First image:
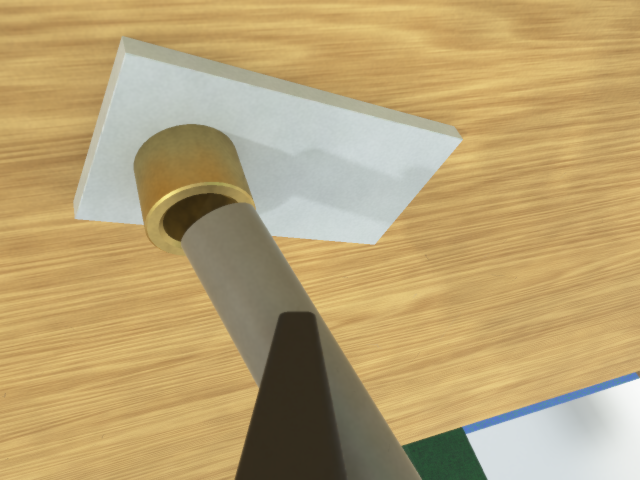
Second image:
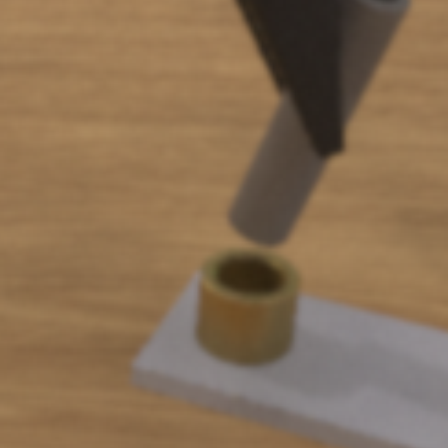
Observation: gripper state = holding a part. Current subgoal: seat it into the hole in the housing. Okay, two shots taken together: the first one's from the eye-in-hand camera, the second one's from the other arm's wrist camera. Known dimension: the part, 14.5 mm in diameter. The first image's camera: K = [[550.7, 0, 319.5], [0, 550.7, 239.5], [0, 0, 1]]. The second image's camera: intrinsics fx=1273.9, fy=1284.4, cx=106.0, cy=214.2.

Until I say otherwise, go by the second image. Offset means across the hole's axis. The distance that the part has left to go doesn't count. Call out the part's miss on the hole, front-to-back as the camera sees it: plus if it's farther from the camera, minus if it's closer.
+7.6 mm
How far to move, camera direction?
7.6 mm toward the camera.
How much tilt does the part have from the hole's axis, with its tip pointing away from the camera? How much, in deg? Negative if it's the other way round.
9
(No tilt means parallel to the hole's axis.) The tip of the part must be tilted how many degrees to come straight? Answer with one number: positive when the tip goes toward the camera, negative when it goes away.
+9°
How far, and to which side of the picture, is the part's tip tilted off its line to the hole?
16° to the left
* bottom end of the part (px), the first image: [218, 228]
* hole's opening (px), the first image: [202, 222]
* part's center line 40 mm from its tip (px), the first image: [338, 433]
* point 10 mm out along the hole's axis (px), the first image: [213, 263]
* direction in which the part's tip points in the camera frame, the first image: [-0.52, -0.80, 0.31]
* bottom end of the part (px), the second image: [258, 223]
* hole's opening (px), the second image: [250, 273]
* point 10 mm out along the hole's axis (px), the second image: [254, 233]
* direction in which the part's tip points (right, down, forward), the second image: [-0.28, 0.71, 0.64]
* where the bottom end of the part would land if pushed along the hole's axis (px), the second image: [255, 255]
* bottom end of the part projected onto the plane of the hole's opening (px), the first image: [209, 195]
